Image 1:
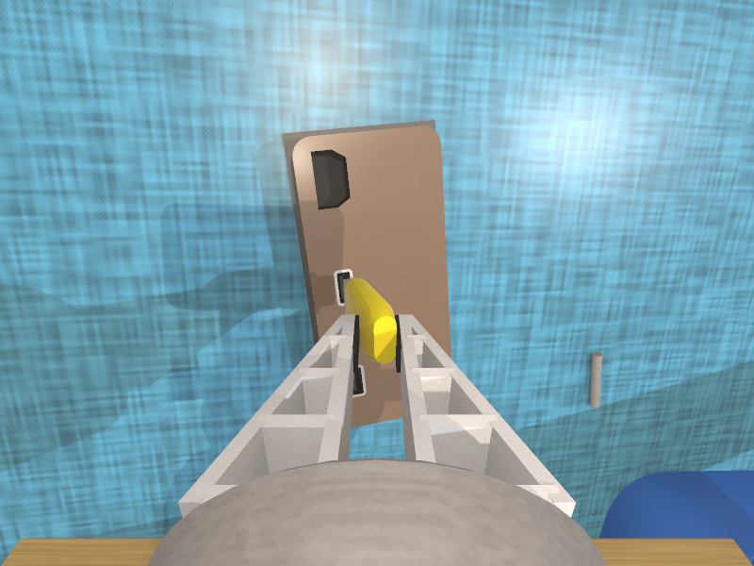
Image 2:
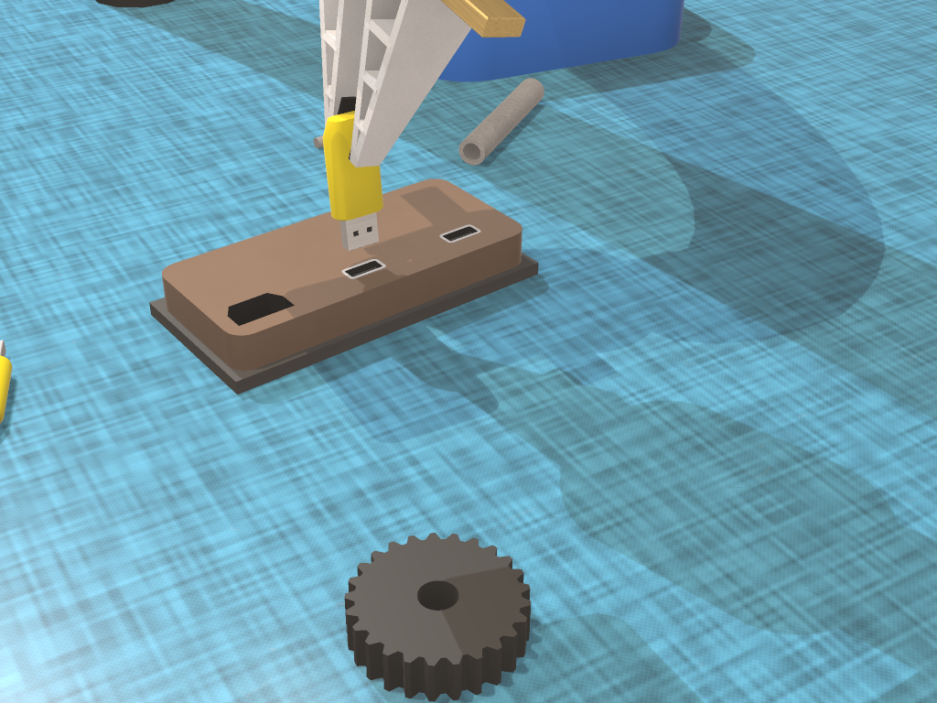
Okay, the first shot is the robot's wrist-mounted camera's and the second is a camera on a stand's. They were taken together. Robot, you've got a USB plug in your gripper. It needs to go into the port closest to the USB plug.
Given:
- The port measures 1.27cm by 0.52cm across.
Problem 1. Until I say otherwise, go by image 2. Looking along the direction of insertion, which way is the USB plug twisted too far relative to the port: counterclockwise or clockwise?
clockwise

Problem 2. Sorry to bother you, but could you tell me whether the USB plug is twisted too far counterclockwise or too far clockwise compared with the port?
Clockwise

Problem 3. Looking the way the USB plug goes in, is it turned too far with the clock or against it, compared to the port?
With it

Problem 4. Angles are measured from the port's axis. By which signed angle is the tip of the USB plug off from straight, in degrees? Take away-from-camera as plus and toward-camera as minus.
-5°

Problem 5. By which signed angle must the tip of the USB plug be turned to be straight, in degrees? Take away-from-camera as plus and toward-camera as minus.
+5°

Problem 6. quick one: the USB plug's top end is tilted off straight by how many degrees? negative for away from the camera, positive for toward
-5°

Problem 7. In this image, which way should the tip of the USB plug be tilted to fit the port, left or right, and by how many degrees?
Left, 3 degrees

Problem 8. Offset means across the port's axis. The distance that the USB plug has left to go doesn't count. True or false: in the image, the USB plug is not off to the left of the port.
False
